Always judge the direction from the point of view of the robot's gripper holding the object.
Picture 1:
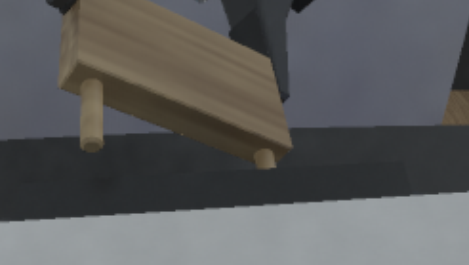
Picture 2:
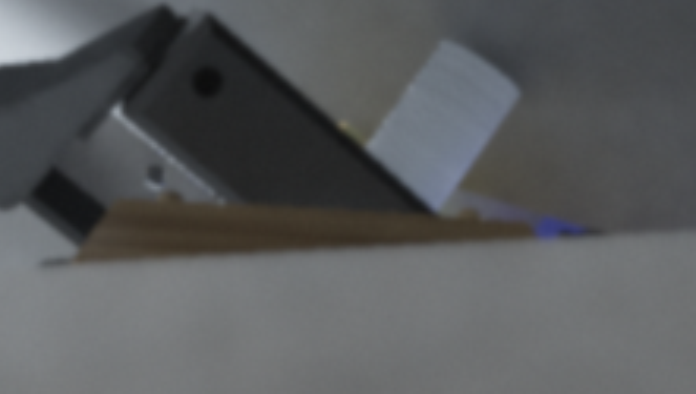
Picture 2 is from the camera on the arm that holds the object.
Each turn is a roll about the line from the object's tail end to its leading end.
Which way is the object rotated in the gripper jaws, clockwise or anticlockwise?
Clockwise
